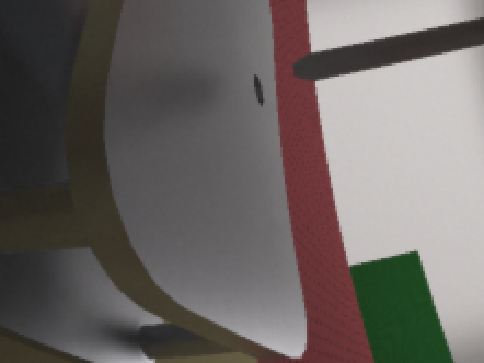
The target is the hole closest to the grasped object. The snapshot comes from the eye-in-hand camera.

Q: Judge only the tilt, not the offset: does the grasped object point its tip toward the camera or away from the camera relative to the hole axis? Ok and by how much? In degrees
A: 1 deg toward
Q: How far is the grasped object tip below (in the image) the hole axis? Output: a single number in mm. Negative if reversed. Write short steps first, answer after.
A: Tip at x=294, y=70, hole at x=258, y=89
Gap along the axis ≈ 6.5 mm
Pushed straight in, it lands at x=254, y=78
Its miss has a component of 11.8 px up in the image
Scale that way ≈ 6.57 px/mm
Offset = 11.8 / 6.57 = 1.8 mm
=> -1.8
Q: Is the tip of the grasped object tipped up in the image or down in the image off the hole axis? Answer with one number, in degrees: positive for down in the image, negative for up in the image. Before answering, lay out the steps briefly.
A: Tip at x=294, y=70
20 mm back along its center line: x=420, y=44
If it were straight, that would be at x=420, y=44
The difference has a component of 0.2 px down in the image
At about 6.48 px/mm, that's 0.2 / 6.48 = 0.0 mm
Its tail end leans asin(0.0 / 20) = 0° that way
=> 0
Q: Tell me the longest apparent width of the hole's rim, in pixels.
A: 33
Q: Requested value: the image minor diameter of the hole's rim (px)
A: 7
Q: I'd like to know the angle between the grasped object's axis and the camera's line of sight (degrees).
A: 82
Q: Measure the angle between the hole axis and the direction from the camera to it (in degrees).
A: 77
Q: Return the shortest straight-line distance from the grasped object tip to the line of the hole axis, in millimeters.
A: 2.1
